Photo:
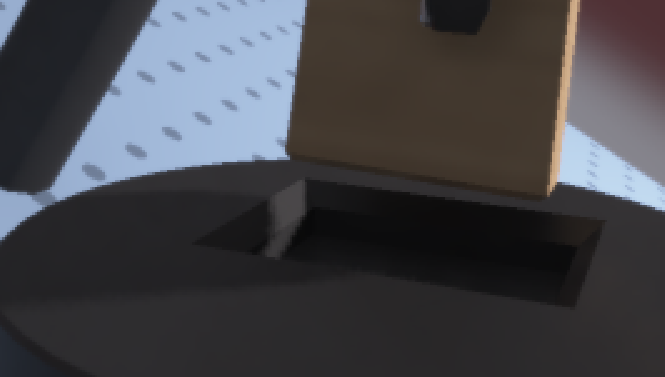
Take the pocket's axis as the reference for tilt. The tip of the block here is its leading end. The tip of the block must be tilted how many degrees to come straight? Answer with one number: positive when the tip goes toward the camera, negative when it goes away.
-8°
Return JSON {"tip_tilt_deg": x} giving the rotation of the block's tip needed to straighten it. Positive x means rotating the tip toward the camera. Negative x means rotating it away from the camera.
{"tip_tilt_deg": -8}
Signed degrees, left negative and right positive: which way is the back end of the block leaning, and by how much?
+4°
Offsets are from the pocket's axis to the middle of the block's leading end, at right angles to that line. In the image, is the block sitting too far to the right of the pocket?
Yes
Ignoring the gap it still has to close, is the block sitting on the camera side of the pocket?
No
